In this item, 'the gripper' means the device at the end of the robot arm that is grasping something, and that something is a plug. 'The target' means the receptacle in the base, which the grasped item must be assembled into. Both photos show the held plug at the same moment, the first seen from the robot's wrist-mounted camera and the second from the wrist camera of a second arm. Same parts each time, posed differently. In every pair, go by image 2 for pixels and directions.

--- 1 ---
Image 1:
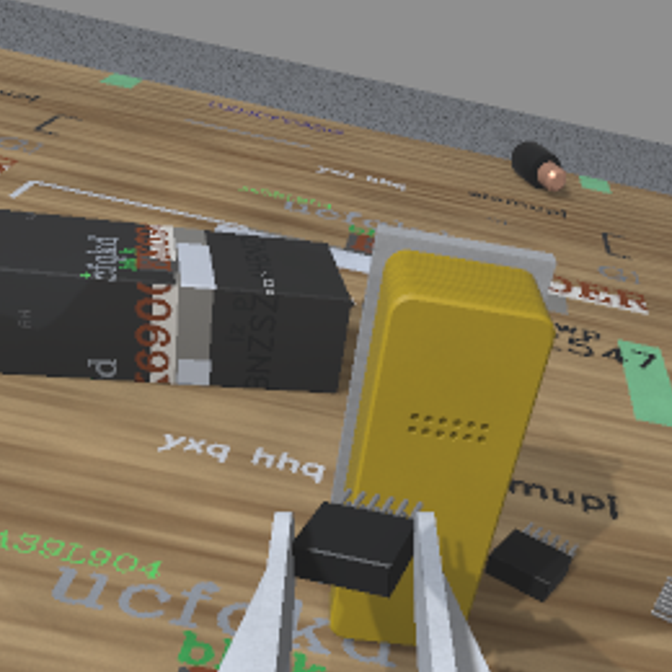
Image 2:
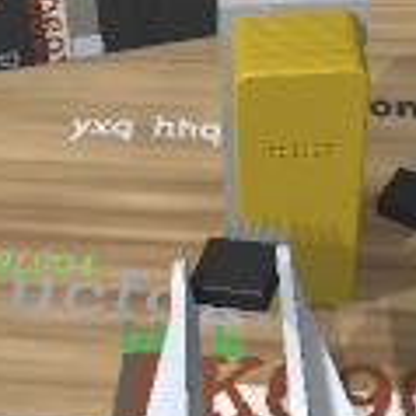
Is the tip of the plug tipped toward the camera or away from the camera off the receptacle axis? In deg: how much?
3 degrees away

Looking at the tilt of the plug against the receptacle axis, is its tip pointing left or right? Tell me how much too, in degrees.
20 degrees right

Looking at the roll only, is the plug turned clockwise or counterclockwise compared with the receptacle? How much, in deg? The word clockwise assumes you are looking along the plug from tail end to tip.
9 degrees counterclockwise

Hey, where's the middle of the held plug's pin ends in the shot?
(257, 225)

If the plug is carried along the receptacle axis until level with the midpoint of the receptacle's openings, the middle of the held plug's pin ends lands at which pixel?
(254, 182)

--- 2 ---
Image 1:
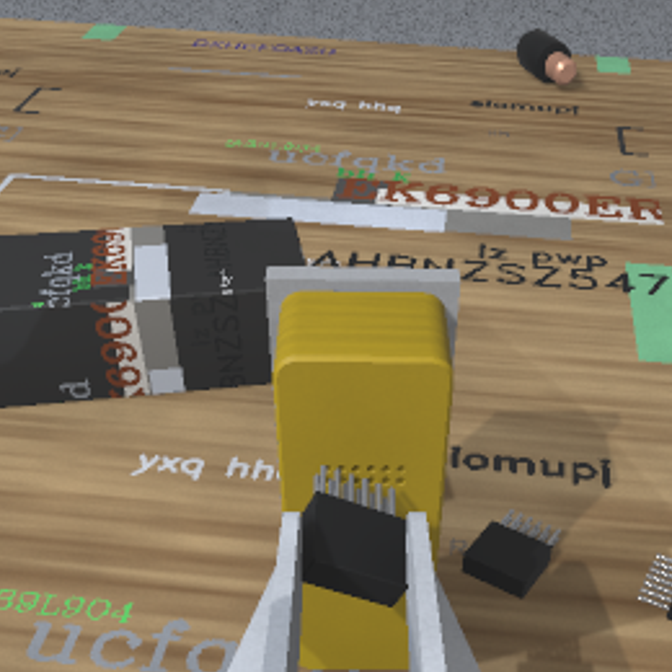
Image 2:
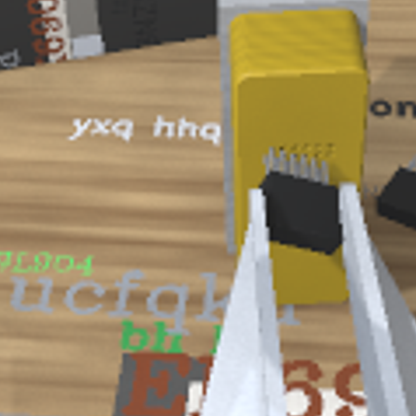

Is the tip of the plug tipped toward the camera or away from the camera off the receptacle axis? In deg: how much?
6 degrees toward

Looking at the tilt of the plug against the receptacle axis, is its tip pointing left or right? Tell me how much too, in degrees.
1 degree right

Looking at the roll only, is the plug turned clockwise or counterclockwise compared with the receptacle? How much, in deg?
25 degrees clockwise

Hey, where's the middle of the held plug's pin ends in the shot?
(295, 159)

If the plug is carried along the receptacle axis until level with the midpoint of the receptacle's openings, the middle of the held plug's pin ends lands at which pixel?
(294, 151)

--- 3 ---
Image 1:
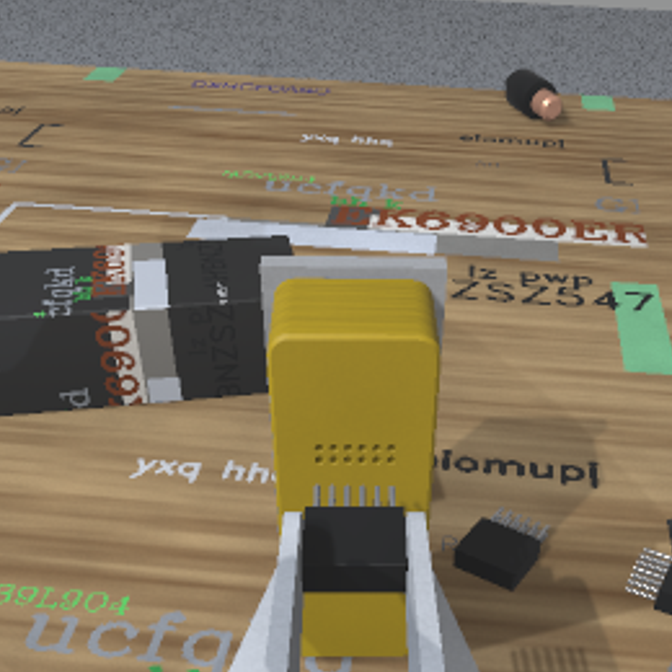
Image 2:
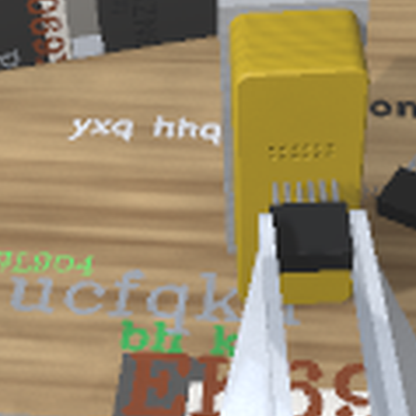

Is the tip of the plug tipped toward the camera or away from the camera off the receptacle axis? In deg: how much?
1 degree away

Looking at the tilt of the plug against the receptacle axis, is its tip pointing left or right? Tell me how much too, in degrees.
0 degrees

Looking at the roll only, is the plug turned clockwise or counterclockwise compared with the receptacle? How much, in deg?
0 degrees

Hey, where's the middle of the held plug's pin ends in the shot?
(304, 187)

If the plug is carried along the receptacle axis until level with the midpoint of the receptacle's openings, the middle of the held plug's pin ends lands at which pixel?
(300, 157)

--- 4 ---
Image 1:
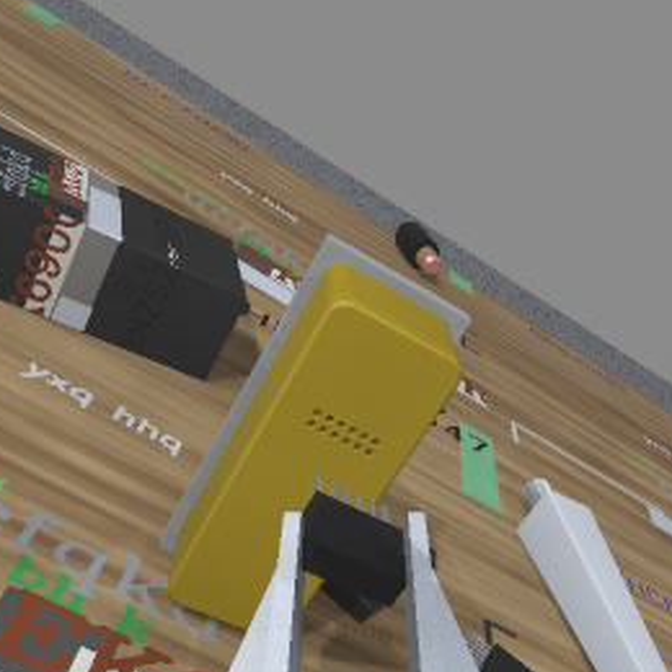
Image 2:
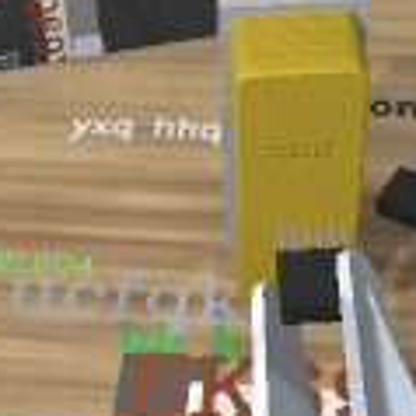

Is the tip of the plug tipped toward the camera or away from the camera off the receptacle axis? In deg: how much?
0 degrees

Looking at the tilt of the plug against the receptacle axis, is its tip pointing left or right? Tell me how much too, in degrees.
0 degrees

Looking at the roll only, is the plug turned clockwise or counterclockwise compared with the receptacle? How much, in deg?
0 degrees

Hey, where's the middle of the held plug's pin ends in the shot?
(311, 230)

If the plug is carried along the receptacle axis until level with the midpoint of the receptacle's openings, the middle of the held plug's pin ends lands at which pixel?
(301, 152)
